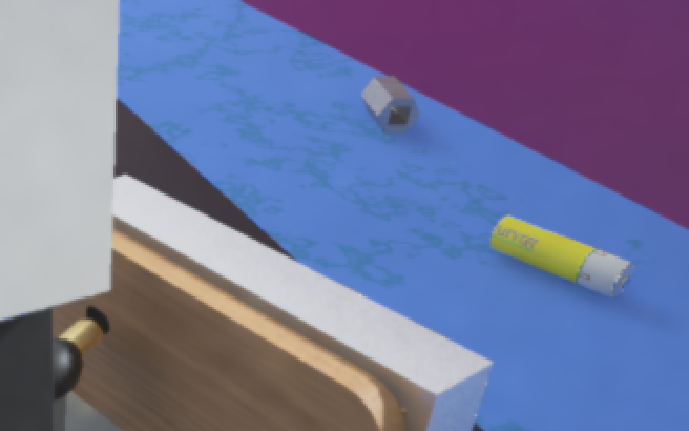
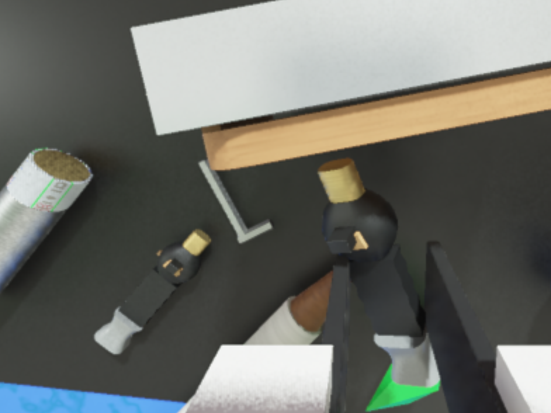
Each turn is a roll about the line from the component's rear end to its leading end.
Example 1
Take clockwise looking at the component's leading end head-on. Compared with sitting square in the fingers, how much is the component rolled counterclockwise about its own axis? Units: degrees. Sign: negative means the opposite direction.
-21
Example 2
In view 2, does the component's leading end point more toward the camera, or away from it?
toward
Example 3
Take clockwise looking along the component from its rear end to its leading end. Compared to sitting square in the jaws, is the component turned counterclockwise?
yes
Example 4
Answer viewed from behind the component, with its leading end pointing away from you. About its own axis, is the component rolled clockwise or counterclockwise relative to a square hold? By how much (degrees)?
21° counterclockwise
